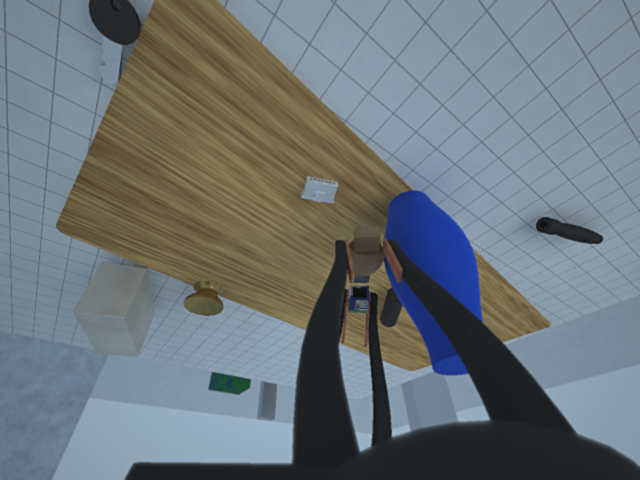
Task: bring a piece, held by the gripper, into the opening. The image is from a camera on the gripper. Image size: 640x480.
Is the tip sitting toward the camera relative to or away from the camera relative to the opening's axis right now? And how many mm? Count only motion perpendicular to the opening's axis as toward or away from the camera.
Away, 5.0 mm

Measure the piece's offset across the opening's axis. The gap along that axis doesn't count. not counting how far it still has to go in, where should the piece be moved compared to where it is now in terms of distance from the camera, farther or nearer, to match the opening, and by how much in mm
nearer, 5.0 mm

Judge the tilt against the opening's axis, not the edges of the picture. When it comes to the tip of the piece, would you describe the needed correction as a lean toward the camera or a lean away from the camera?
Toward

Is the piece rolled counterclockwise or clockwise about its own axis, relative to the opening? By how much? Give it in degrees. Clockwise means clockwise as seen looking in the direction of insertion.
Counterclockwise, 3 deg

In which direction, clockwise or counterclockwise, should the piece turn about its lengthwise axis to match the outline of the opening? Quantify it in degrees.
Clockwise, 3 deg

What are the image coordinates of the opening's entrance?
(359, 292)

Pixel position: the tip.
(360, 278)

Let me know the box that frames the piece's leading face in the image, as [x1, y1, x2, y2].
[353, 273, 368, 283]

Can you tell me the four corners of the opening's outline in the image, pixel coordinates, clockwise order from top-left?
(352, 287), (366, 288), (367, 297), (352, 297)

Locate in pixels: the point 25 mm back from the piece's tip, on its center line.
(363, 260)

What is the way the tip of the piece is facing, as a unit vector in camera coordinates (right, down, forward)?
[0.06, 0.53, 0.85]

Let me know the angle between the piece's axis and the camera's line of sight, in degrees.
25 deg

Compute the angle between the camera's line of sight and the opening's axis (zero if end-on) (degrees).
25 deg

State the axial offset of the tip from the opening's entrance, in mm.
11.4 mm

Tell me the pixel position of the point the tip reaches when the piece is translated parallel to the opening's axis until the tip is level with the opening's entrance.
(359, 285)
